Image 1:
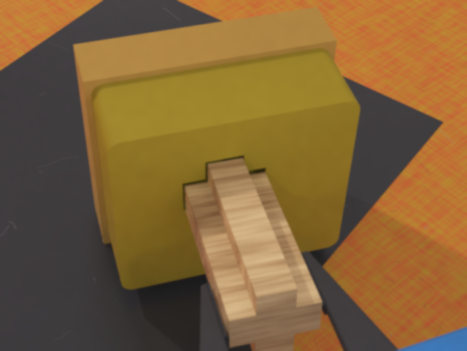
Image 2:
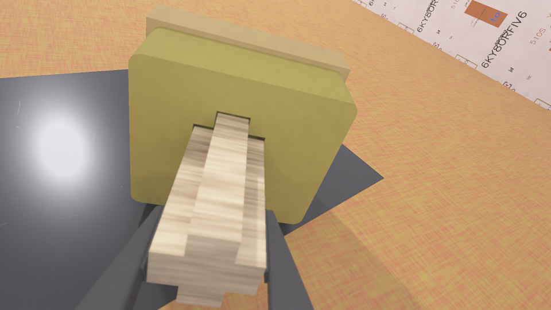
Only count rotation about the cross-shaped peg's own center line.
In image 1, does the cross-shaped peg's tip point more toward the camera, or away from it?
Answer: away

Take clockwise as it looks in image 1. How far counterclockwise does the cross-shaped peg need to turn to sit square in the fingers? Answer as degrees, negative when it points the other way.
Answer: 10

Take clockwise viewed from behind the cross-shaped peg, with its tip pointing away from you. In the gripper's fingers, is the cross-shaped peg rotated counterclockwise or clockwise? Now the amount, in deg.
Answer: 10° clockwise

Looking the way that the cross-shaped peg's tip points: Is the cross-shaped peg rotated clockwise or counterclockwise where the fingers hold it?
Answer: clockwise

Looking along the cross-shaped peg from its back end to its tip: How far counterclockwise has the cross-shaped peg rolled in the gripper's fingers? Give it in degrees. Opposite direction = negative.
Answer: -10
